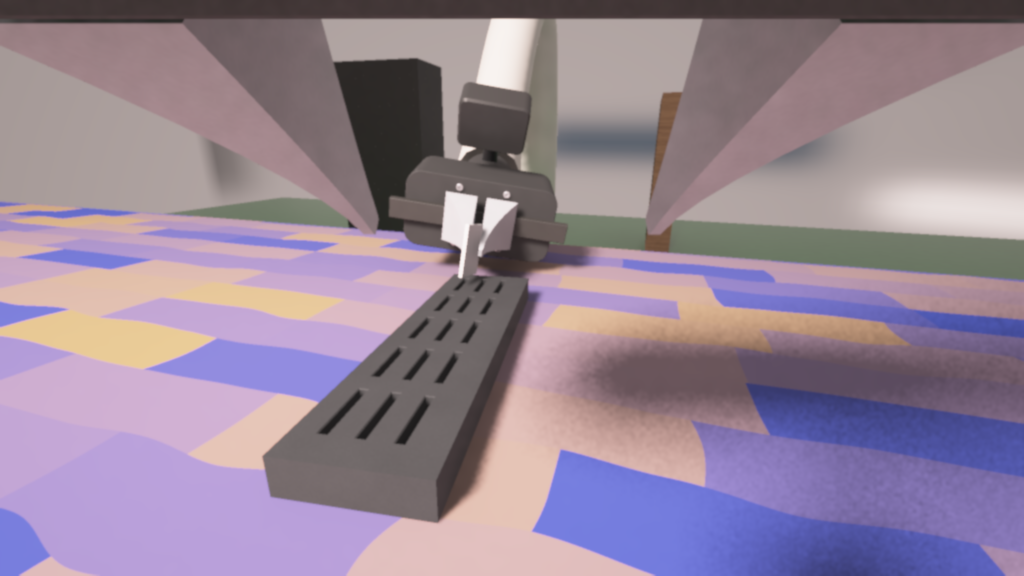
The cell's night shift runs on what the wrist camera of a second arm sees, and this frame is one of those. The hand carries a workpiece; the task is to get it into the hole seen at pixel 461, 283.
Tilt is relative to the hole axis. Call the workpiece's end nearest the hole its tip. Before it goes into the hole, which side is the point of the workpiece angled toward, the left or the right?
It's angled toward the left.

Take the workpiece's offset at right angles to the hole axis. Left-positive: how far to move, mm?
4.1 mm

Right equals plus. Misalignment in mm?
4.1 mm

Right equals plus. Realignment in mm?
-4.1 mm

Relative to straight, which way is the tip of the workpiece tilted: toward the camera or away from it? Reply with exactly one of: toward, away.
toward

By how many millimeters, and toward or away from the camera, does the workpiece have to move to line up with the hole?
3.2 mm toward the camera.

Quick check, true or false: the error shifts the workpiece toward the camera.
False
